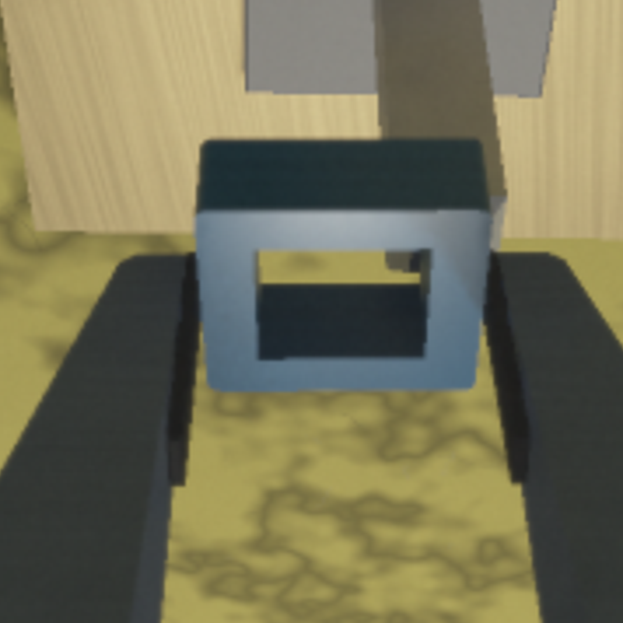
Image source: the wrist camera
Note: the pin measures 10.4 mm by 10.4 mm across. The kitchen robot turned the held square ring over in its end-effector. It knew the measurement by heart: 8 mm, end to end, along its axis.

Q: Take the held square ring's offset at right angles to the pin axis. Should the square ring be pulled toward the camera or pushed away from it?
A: pushed

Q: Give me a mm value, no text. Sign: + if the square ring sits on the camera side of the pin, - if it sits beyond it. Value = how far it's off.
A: 5

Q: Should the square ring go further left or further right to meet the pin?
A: right

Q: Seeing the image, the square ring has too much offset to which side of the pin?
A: The left
